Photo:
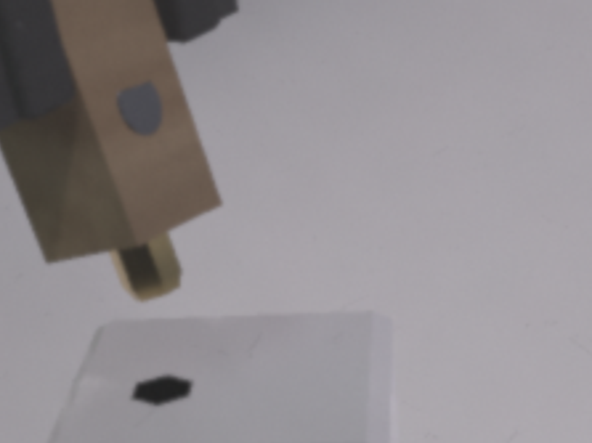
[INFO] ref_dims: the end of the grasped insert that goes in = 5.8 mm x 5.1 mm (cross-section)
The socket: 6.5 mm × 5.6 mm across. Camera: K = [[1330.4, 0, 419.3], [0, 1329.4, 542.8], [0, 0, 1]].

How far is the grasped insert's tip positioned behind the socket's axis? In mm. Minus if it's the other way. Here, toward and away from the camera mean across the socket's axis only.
-0.6

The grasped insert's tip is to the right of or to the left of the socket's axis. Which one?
Right

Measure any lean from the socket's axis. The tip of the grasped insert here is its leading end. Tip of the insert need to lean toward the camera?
No

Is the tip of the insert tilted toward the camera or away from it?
toward
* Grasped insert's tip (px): (157, 293)
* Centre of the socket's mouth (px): (162, 389)
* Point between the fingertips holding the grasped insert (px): (58, 61)
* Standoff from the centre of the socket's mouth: 10.1 mm
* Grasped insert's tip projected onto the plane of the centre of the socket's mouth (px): (173, 391)
